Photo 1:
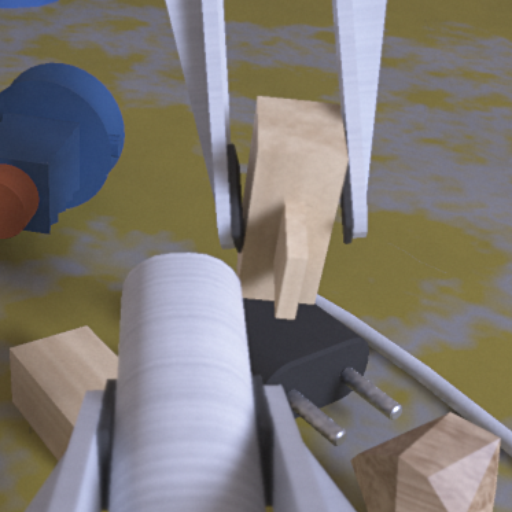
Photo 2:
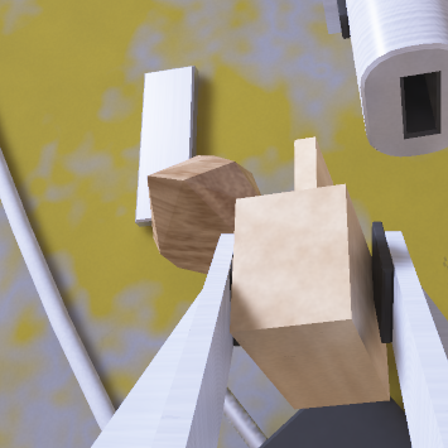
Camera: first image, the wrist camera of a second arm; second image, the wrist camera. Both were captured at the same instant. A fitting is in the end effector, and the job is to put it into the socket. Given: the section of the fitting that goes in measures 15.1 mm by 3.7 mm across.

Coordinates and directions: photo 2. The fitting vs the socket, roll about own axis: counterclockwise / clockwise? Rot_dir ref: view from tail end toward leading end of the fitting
counterclockwise

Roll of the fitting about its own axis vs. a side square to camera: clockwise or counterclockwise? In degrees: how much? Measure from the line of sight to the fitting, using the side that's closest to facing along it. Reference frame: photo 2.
12° counterclockwise

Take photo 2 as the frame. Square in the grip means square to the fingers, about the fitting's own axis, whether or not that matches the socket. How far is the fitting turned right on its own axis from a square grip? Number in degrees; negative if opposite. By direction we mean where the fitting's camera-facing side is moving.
-13

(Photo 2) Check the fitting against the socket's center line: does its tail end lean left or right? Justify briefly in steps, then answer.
Leading end at [314, 162]
30 mm back along its center line: [317, 317]
If it were straight, that would be at [332, 317]
The difference has a component of 14.4 px left
At about 6.31 px/mm, that's 14.4 / 6.31 = 2.3 mm
Its tail end leans asin(2.3 / 30) = 4° that way, so its leading end points right
=> left

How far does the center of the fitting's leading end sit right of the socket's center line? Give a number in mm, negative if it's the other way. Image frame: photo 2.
-20.7

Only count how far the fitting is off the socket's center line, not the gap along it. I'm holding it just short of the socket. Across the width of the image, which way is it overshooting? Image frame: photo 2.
To the left.
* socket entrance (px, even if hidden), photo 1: [178, 326]
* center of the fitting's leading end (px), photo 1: [291, 289]
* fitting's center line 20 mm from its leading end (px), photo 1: [287, 225]
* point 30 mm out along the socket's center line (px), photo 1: [176, 229]
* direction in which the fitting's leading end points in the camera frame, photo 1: [-0.04, 0.70, -0.72]
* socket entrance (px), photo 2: [421, 106]
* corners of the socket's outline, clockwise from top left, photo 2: [403, 79], [437, 74], [437, 131], [407, 136]
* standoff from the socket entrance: 8.9 mm
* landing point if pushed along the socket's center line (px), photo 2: [310, 122]
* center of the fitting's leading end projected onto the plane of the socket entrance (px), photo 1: [297, 320]

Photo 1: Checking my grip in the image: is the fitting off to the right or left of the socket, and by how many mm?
Right, 20.6 mm
